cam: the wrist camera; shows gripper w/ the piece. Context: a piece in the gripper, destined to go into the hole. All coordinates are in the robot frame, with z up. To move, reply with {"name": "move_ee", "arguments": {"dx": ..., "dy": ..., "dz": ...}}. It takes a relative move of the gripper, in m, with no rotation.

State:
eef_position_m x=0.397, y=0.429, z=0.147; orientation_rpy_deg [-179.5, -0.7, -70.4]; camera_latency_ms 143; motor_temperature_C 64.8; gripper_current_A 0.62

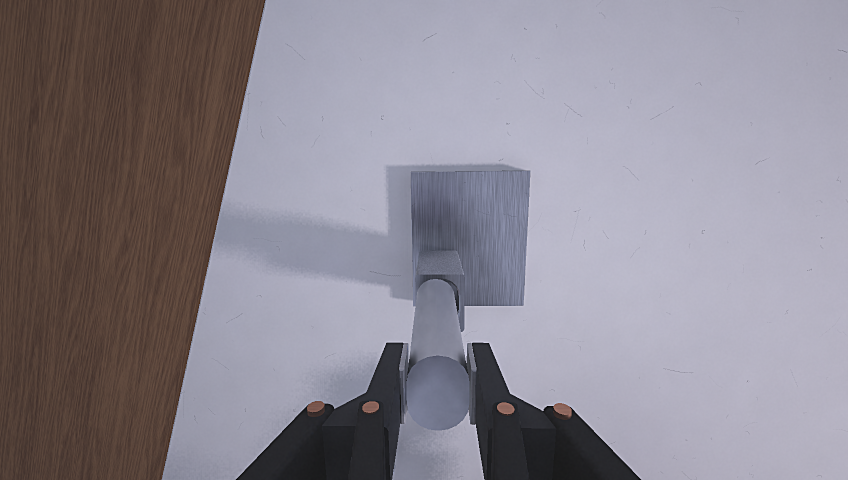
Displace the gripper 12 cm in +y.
{"name": "move_ee", "arguments": {"dx": 0.000, "dy": 0.120, "dz": 0.000}}
